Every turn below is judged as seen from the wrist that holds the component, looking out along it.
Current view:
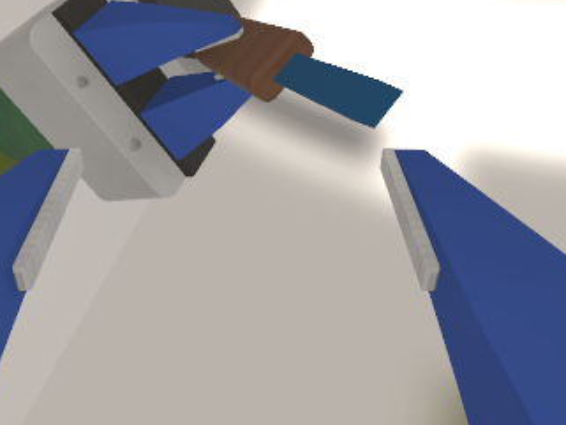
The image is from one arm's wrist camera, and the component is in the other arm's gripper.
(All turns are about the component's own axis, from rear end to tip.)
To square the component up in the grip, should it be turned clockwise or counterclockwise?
Counterclockwise
